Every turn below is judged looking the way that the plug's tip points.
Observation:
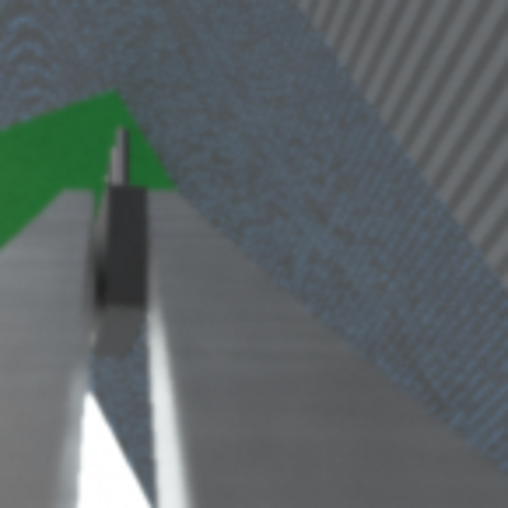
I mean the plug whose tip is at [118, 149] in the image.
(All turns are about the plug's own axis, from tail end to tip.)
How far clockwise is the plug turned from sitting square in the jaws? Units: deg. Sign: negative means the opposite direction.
10

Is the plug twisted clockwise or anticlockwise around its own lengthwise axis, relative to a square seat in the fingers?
Clockwise
